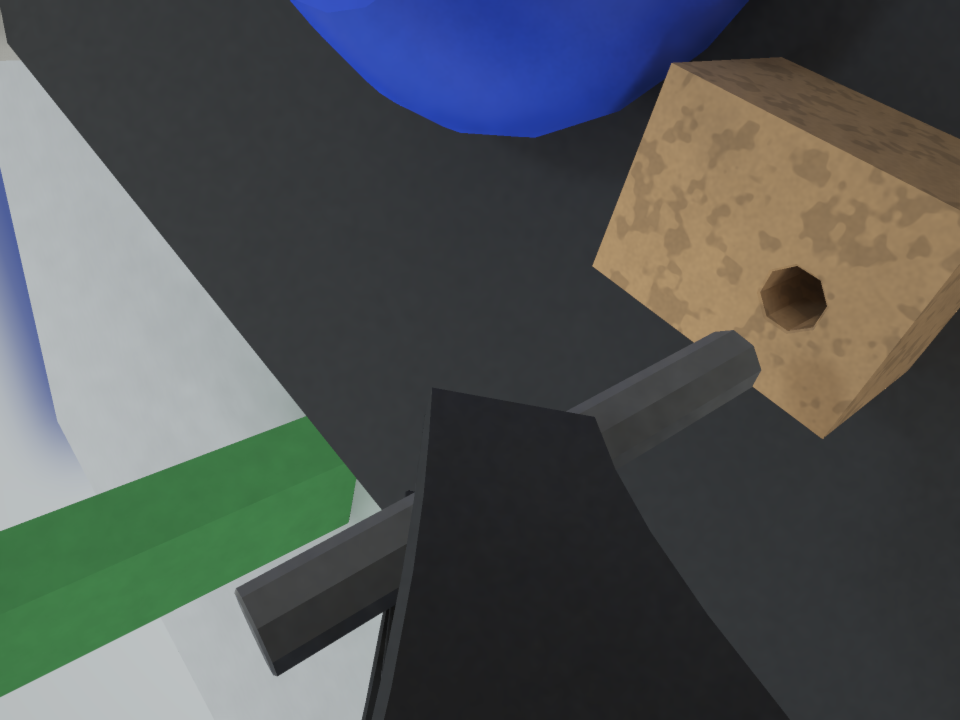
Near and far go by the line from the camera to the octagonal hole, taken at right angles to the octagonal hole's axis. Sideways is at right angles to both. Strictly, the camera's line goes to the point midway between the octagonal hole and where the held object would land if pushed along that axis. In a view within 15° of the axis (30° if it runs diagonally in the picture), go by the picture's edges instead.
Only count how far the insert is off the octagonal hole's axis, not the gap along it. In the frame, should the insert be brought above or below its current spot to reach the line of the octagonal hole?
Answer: Above

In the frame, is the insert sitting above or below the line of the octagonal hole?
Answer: Below

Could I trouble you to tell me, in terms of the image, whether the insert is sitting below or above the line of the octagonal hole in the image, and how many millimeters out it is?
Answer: Below, 3.0 mm

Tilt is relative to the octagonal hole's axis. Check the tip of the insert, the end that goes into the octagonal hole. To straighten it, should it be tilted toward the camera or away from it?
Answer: Away from it
